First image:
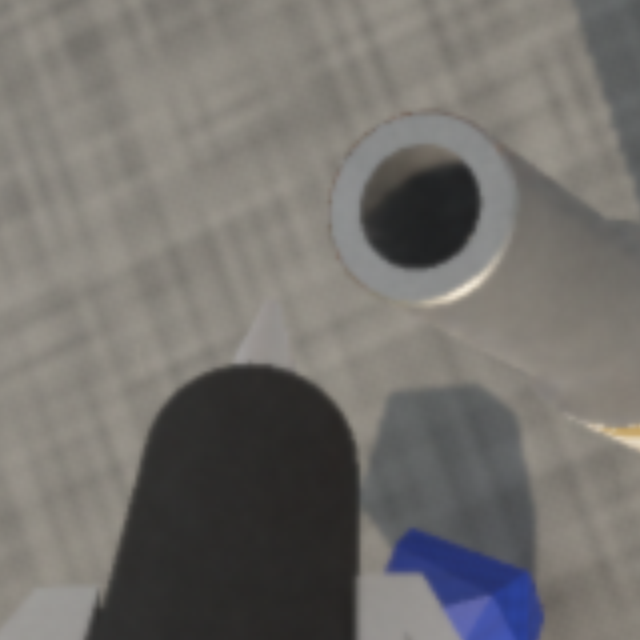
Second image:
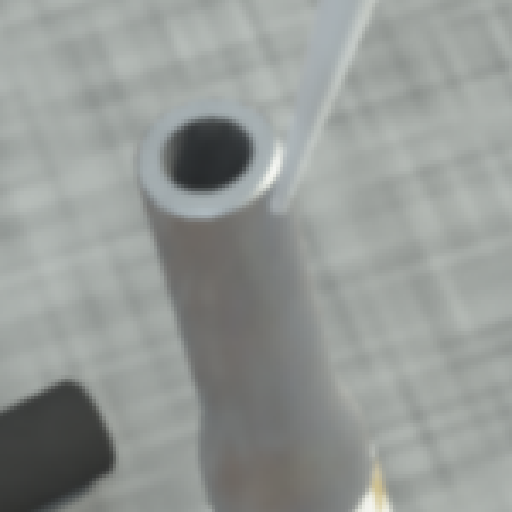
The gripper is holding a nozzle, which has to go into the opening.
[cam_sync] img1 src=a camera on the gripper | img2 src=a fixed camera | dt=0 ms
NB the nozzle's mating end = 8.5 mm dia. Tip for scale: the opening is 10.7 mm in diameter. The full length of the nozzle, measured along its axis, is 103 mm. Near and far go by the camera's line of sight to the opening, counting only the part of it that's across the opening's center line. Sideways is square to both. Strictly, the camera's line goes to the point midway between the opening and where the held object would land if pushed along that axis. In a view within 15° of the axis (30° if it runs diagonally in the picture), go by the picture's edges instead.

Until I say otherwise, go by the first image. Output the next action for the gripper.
Swing the nozzle's rear end 11° up in the image and 28° farther from the camera, pivoting on its leading end. Shift the nozzle 13.2 mm up in the image and 5.9 mm closer to the camera. Then push it straight in.
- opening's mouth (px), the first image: [420, 206]
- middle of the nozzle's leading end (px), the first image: [271, 310]
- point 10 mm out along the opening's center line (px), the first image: [379, 182]
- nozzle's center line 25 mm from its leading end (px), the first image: [261, 387]
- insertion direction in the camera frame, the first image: [0.32, 0.22, 0.92]
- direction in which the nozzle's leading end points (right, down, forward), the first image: [-0.03, -0.17, 0.99]
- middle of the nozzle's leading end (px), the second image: [277, 209]
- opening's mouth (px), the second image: [207, 154]
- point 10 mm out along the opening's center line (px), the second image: [192, 100]
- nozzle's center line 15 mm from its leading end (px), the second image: [313, 99]
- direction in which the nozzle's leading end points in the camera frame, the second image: [-0.27, 0.85, 0.46]
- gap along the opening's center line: 4.0 mm
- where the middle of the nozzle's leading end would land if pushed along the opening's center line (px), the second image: [283, 231]
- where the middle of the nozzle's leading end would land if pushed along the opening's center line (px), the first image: [289, 317]
